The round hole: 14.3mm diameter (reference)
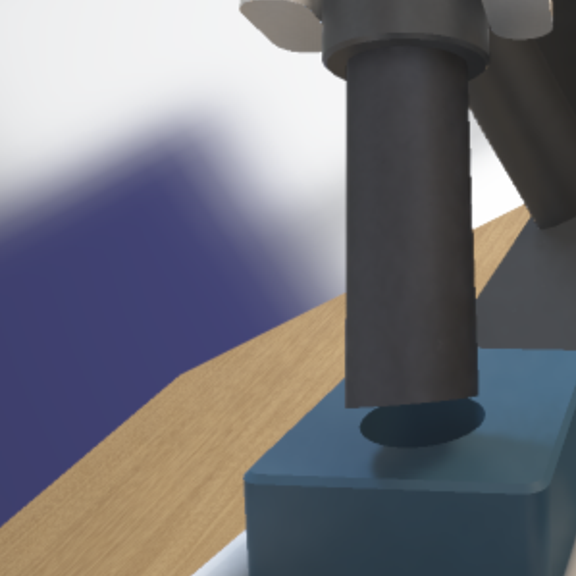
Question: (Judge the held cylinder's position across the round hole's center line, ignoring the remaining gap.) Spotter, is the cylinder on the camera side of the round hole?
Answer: Yes
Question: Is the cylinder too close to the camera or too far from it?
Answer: Too close
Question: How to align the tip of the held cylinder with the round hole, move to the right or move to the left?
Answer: Right
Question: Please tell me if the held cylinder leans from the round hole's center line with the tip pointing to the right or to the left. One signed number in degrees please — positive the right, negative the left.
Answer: -1
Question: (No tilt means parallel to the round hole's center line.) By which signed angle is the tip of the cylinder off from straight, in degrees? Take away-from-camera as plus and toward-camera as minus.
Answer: -21°
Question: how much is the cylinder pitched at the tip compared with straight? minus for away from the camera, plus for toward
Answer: +21°
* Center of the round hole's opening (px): (423, 419)
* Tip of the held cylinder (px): (413, 401)
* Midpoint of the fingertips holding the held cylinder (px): (405, 20)
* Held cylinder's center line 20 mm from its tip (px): (410, 216)
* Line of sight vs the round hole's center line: 66°
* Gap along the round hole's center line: 5.4 mm
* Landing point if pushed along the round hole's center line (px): (414, 449)
